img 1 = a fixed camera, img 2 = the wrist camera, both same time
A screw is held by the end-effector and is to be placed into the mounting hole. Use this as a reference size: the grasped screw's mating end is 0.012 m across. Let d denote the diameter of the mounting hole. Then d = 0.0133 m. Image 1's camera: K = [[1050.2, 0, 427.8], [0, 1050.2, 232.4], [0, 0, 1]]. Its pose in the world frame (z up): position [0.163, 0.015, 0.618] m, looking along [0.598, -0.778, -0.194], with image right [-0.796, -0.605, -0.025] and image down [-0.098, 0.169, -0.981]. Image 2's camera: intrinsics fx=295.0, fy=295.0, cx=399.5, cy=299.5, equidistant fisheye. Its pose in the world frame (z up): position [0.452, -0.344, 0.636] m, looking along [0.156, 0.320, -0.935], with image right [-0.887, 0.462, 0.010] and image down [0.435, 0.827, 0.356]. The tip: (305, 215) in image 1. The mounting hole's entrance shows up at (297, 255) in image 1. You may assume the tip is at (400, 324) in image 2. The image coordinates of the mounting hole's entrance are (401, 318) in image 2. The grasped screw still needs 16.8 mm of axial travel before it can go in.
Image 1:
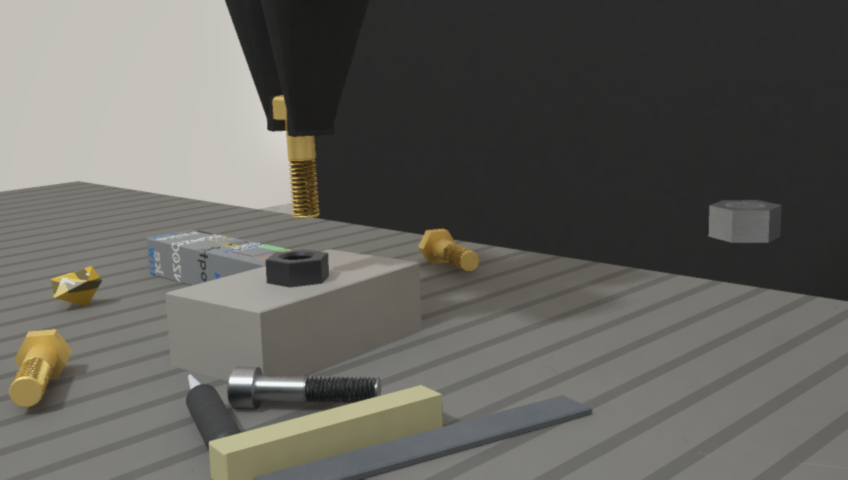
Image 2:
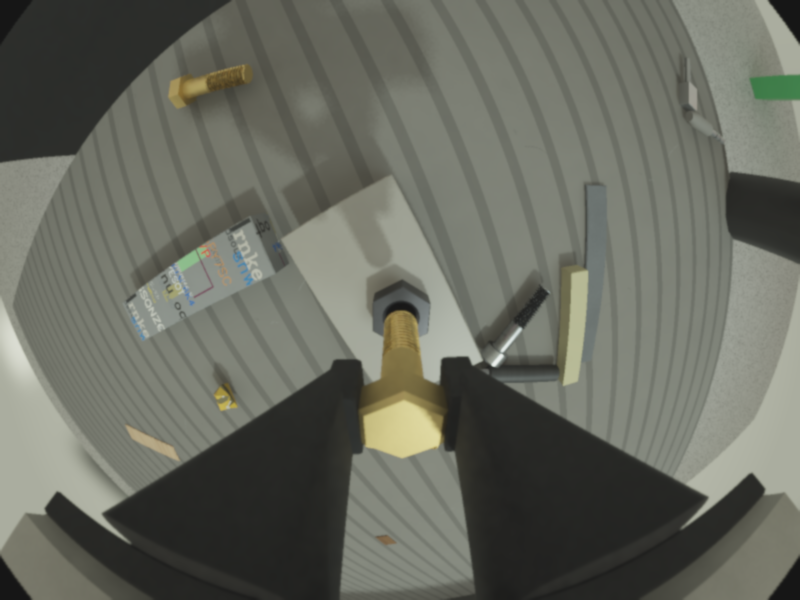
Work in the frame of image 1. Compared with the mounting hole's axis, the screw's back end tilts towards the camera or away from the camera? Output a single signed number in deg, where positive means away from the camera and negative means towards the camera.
0
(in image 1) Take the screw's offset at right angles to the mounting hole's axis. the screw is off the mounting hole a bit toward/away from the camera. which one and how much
away, 1.8 mm
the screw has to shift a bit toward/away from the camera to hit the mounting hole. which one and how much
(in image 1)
toward, 1.8 mm
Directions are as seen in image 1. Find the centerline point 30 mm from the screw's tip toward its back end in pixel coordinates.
(300, 145)
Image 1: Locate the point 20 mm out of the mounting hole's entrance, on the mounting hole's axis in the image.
(294, 209)
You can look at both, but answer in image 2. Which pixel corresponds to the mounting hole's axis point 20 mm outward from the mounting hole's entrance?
(401, 341)
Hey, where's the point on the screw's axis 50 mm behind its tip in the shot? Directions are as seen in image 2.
(403, 428)
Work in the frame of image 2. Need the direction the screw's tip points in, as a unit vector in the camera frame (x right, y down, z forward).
[-0.01, -0.38, 0.93]
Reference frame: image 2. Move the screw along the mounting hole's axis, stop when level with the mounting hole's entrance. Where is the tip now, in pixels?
(400, 307)
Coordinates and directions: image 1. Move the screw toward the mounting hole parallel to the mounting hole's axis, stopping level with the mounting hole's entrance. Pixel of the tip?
(307, 254)
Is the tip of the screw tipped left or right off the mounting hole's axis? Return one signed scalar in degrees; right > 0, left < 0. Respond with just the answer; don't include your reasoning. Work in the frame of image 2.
0
